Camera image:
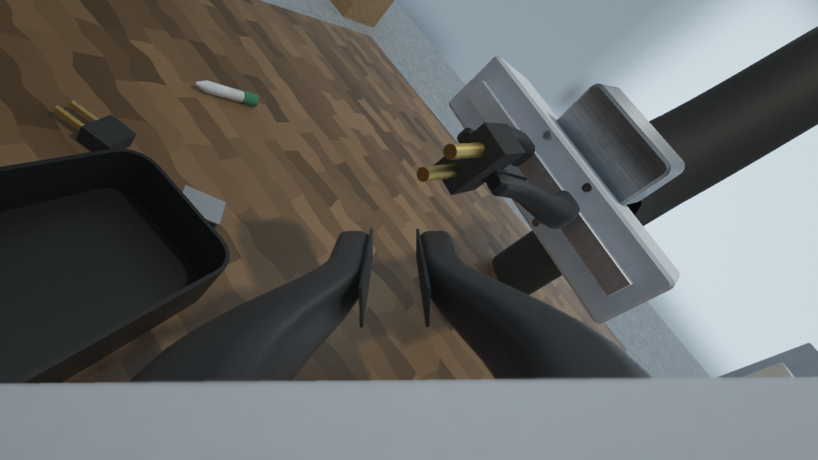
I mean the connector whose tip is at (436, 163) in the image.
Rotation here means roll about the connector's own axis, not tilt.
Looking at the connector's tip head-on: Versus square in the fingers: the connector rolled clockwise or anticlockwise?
clockwise
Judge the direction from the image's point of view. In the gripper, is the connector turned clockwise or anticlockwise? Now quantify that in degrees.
5 deg clockwise
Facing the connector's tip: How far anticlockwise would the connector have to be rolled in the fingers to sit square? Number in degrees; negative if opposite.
5
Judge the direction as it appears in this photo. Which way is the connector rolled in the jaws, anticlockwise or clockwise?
clockwise
